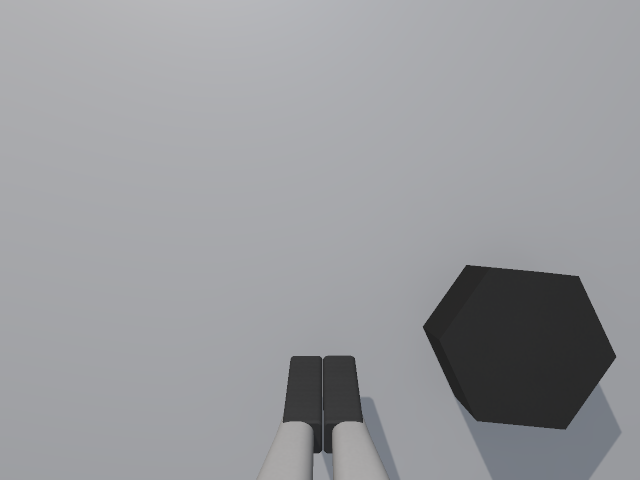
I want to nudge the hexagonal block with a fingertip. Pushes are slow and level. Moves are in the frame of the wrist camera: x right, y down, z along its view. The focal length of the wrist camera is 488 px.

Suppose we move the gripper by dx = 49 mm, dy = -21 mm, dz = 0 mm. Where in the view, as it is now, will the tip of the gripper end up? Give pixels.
(485, 298)

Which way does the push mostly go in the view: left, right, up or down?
right

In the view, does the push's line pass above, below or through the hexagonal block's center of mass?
Above it

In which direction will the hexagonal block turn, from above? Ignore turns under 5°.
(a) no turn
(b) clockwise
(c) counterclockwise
b
